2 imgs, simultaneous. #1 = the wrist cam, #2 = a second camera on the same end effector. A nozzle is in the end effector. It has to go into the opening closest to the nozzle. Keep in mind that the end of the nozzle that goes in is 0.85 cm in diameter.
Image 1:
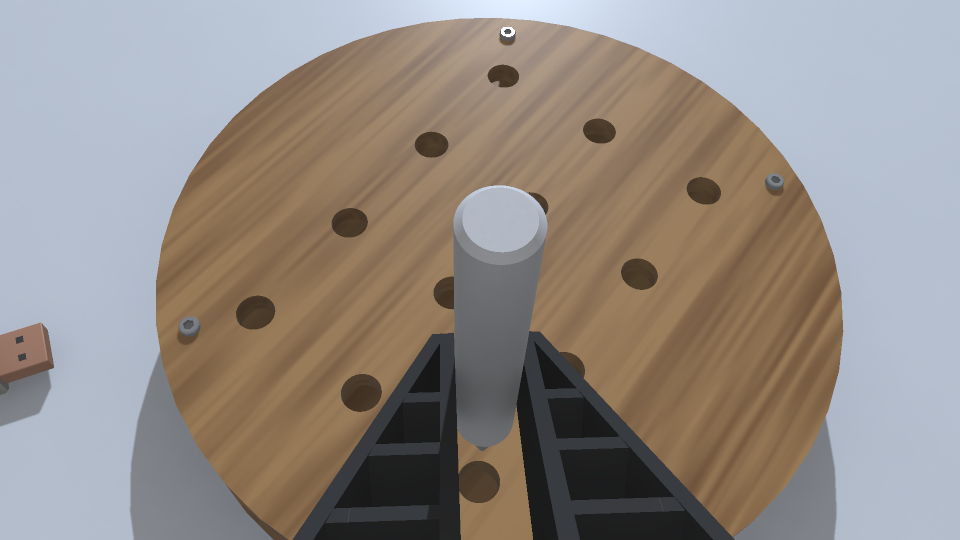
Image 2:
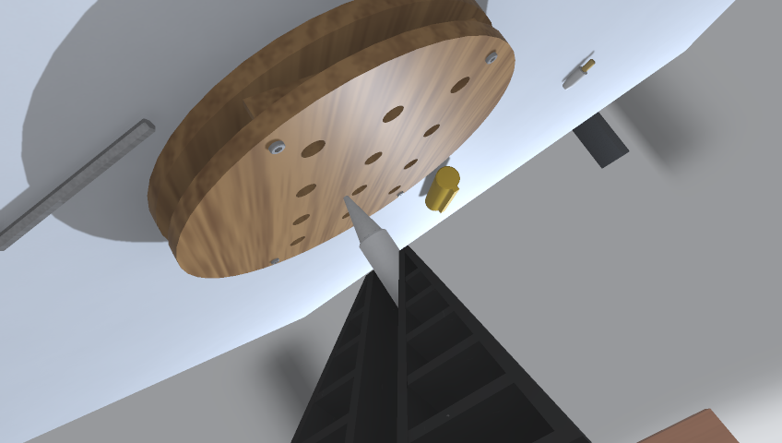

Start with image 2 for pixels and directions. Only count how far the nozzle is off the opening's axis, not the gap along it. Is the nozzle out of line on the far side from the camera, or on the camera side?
On the far side from the camera, 0.8 mm.
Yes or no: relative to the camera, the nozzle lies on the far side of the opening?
Yes
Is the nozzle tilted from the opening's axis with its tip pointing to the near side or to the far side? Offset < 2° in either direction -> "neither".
far side
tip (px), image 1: (482, 446)
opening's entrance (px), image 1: (478, 481)
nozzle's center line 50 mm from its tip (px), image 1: (490, 343)
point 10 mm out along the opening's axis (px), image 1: (480, 467)
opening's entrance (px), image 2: (313, 149)
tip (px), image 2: (345, 197)
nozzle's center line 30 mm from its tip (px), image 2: (394, 272)
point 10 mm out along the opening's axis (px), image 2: (328, 172)
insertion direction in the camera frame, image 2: [-0.55, -0.82, 0.15]
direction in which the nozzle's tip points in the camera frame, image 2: [-0.55, -0.81, 0.20]
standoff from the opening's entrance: 19.9 mm
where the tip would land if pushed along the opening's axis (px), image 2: (314, 149)
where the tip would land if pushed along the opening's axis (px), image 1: (478, 477)
